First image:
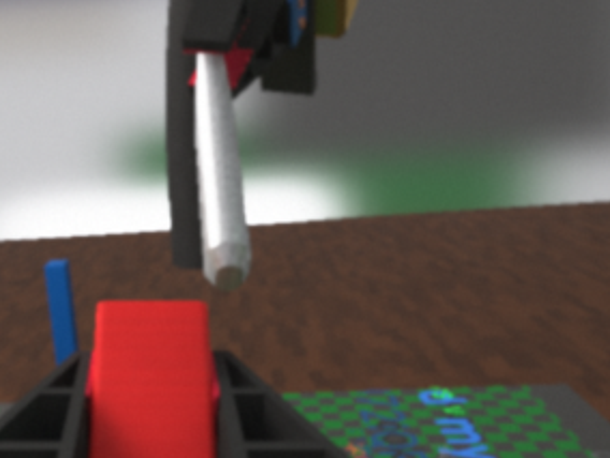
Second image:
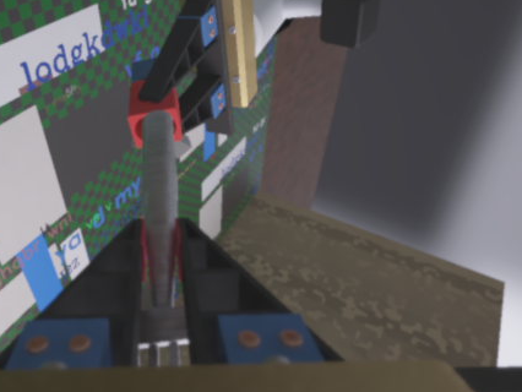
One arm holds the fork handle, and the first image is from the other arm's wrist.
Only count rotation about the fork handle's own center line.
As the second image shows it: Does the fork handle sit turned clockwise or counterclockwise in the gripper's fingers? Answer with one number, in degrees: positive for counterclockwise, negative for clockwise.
10
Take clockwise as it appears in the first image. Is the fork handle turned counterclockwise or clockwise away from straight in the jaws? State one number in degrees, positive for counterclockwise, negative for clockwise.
-10
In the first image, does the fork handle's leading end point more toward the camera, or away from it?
Toward
